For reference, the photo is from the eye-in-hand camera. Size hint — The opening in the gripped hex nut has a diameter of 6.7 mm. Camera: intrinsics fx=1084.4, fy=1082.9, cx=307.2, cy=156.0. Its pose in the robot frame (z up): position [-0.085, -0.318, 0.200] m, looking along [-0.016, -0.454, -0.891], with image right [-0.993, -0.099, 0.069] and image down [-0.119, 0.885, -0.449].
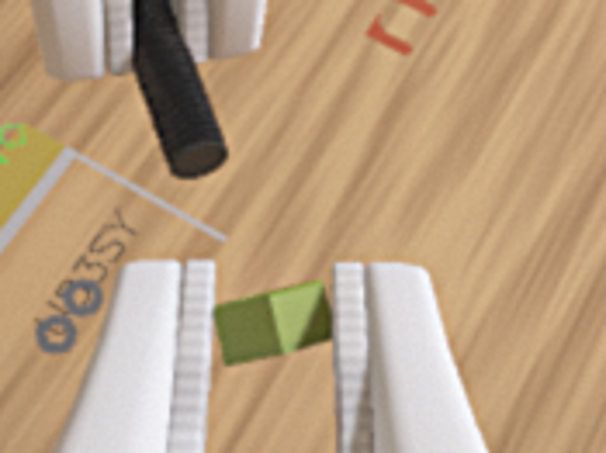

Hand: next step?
Tilt the gripped hex nut's tail end 7° right and 23° closer to the camera, pivoting on its leading end. Shift the gripped hex nut 1 mm left and 1 mm closer to the camera. Then push it straight on.
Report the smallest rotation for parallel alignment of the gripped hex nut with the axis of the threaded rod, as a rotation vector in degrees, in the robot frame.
[22, 10, 4]
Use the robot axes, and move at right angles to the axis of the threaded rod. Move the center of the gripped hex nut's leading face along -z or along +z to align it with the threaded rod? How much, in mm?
0 mm
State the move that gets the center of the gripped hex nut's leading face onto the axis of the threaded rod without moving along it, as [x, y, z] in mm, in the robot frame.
[1.4, 0.6, 0.4]
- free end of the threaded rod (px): (199, 162)
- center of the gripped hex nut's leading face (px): (265, 292)
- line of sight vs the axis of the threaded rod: 60°
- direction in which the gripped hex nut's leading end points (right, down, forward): [-0.24, -0.97, 0.10]
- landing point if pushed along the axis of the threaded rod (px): (215, 160)
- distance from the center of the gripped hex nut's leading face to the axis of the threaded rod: 2 mm
